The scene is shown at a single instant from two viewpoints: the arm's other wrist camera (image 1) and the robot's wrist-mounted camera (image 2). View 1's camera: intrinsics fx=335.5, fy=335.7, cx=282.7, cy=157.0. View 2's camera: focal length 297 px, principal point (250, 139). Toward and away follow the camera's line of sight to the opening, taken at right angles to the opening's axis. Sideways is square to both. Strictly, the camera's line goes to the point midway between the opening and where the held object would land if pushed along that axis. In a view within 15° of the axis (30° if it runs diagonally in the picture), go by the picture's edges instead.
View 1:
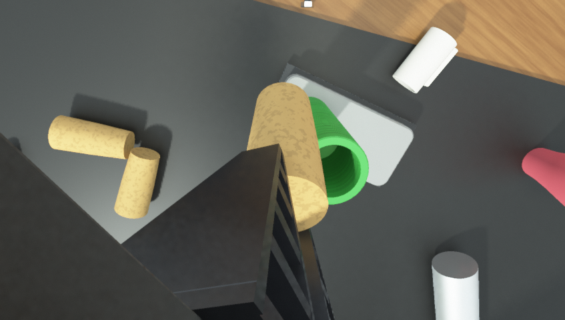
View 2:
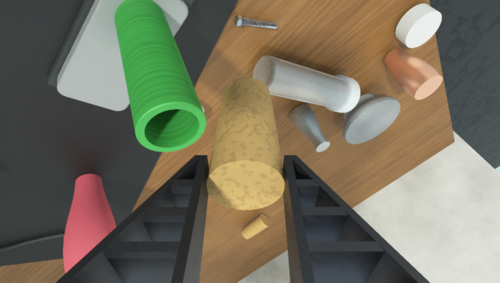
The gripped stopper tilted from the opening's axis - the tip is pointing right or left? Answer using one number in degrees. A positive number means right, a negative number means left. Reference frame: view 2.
19

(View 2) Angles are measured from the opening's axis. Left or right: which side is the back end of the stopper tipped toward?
Left

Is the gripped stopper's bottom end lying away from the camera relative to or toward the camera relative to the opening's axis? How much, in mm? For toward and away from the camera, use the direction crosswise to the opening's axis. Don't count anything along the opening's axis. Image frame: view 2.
Toward, 4 mm

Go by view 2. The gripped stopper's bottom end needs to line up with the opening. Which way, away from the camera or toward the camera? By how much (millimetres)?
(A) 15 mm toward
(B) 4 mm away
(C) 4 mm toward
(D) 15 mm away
B

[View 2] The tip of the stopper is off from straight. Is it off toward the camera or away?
away

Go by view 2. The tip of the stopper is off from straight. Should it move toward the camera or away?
toward

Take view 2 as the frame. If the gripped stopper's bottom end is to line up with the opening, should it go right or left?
Left
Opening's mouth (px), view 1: (332, 171)
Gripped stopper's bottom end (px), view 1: (283, 106)
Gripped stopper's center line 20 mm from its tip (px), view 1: (283, 149)
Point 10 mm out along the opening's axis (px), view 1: (338, 184)
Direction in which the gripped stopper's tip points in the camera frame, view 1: [0.00, -0.67, 0.74]
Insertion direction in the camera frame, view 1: [-0.03, -0.34, 0.94]
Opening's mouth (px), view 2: (172, 129)
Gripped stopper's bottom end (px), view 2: (247, 97)
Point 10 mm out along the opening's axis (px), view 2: (178, 150)
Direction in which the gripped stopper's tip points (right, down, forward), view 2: [0.00, -0.67, 0.74]
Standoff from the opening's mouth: 3 mm
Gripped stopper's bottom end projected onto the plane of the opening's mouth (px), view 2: (243, 92)
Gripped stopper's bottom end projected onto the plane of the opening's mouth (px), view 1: (282, 104)
